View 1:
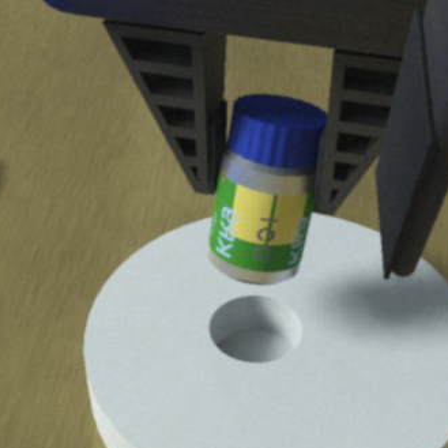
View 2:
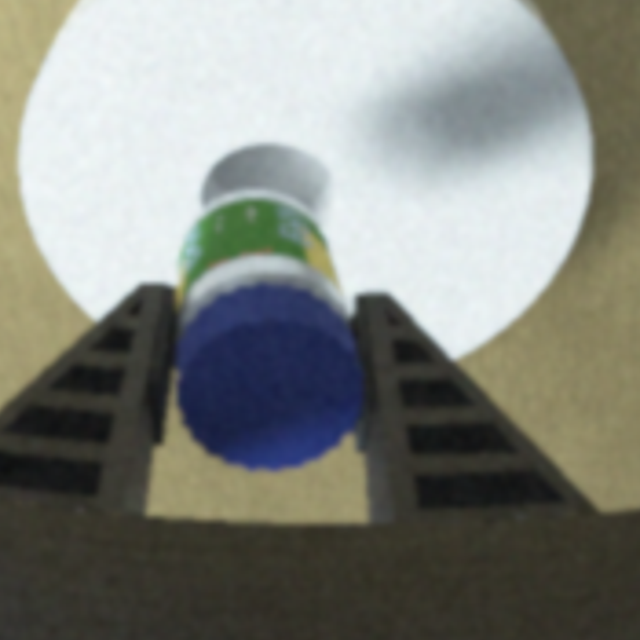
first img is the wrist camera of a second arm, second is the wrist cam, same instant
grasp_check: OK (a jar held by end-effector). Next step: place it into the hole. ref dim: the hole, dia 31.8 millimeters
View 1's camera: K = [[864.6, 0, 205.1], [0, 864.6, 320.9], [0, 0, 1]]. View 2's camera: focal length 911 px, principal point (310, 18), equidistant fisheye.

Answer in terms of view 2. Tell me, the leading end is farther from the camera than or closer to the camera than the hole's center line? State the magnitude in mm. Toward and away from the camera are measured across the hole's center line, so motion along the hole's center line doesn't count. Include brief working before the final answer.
View 2: leading end at (253, 255), hole at (269, 201)
View 1: leading end at (252, 264), hole at (255, 327)
Let g be the gap along the axis, d the offset away from view 2's camera, and s the offset to the right in view 2
s ≈ -2.9 mm
In view 2 it looks 11.2 mm out along the axis: 0.6 g + 0.8 d + 0.01 s = 11.2
In view 1 it looks 20.5 mm out along the axis: 0.69 g - 0.71 d - 0.16 s = 20.5
Solving: g = 24.5 mm, d = -4.4 mm
So: 4.4 mm closer
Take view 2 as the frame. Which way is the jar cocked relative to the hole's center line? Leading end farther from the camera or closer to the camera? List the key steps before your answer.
Leading end at (253, 255)
50 mm back along its center line: (270, 393)
If it were straight, that would be at (243, 452)
The difference has a component of 50.8 px closer to the camera
At about 3.93 px/mm, that's 50.8 / 3.93 = 12.9 mm
Its back end leans asin(12.9 / 50) = 15° that way, so its leading end points farther from the camera
So: Farther
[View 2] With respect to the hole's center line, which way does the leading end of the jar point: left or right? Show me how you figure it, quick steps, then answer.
Leading end at (253, 255)
50 mm back along its center line: (270, 393)
If it were straight, that would be at (243, 452)
The difference has a component of 24.9 px right
At about 6.44 px/mm, that's 24.9 / 6.44 = 3.9 mm
Its back end leans asin(3.9 / 50) = 4° that way, so its leading end points left
So: Left
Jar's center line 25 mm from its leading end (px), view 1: (265, 193)
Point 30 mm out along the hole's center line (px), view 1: (258, 262)
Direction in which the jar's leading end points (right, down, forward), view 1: [-0.14, 0.83, 0.54]
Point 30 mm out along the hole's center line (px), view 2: (266, 290)
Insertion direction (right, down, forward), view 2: [-0.02, -0.43, 0.90]
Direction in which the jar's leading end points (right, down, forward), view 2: [-0.11, -0.18, 0.98]
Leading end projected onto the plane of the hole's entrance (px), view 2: (257, 184)
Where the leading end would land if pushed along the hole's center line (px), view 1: (250, 317)
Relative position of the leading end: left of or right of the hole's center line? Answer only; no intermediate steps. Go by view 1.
Left
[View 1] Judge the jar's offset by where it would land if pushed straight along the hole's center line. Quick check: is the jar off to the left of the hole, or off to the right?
It's off to the left.
